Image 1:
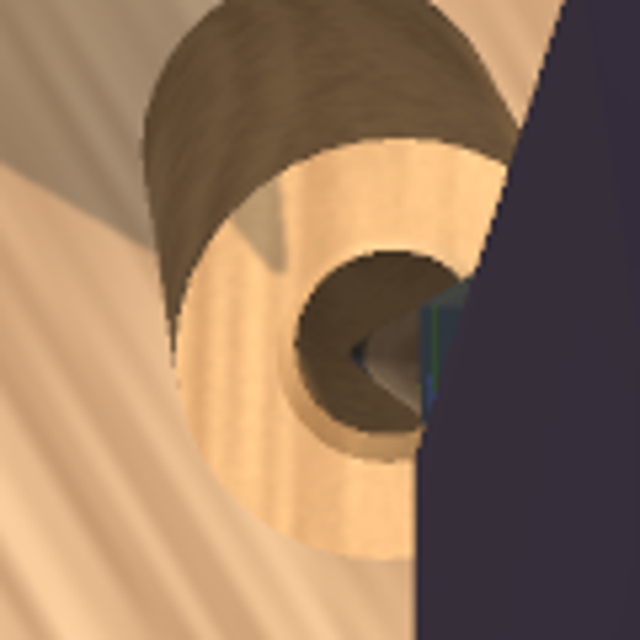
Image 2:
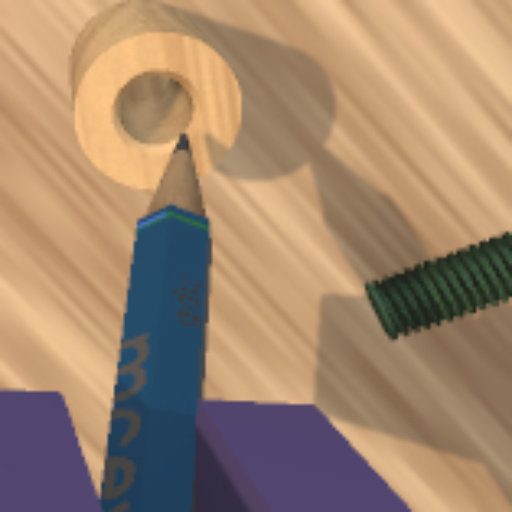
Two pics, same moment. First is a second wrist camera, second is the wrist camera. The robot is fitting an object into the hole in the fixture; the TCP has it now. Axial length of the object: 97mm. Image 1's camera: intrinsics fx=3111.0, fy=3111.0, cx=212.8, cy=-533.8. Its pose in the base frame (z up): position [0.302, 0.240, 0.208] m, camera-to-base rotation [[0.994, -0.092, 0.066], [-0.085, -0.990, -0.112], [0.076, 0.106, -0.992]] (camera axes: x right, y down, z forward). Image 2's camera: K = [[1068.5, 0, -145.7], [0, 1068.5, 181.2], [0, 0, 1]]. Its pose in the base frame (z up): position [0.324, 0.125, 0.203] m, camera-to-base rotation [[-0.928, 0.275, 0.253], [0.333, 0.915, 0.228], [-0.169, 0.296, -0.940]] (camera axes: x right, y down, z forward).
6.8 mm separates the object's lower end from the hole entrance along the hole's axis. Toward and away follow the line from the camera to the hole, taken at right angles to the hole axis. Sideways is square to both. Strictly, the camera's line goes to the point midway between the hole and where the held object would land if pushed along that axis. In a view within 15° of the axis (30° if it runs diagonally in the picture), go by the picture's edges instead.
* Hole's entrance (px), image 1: (392, 350)
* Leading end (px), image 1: (358, 354)
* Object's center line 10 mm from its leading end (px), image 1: (422, 358)
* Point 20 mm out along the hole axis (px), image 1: (444, 501)
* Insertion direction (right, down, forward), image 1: [-0.08, -0.11, 0.99]
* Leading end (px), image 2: (184, 136)
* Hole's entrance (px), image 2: (156, 112)
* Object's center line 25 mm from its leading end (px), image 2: (173, 250)
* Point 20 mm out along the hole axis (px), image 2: (171, 147)
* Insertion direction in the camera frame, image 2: [0.17, -0.30, 0.94]
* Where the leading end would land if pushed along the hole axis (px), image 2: (178, 124)
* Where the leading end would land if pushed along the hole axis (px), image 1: (344, 308)
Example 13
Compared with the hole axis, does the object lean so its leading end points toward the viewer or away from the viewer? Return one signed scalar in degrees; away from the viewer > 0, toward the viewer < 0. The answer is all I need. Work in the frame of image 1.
16
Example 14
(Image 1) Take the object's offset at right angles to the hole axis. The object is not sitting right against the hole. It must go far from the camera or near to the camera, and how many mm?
Far from the camera, by 3.3 mm.
